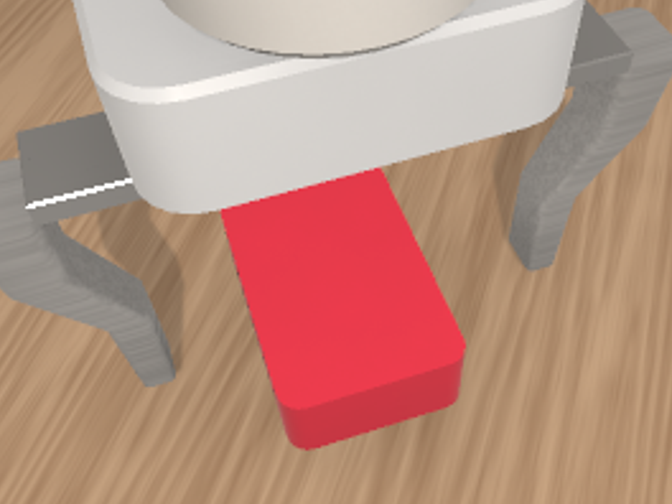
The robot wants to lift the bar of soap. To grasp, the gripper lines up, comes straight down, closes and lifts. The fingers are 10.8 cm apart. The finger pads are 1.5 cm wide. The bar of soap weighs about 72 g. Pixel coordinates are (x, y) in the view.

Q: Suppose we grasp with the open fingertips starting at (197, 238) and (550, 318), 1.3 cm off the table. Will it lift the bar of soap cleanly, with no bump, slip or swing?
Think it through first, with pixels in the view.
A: Way in: clear.
The fingers overlap it by 1.0 cm from their tips.
Width at the pads: 6.4 cm
Once gripped, the pads press on it about 25° from head-on.
Weight: about 72 g
Center of mass: (336, 295), 0.9 cm horizontally from the middle of where it's gripped
The pads can hold that.
Answer: Yes.
